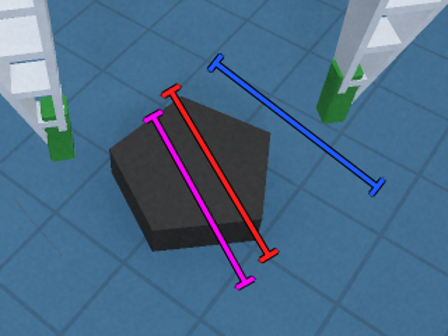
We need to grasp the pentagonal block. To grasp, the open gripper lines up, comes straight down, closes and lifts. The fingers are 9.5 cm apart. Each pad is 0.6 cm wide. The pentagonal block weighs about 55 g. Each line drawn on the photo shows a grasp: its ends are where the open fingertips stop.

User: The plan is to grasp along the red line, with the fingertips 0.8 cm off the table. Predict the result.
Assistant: It's held firmly, and lifts cleanly.
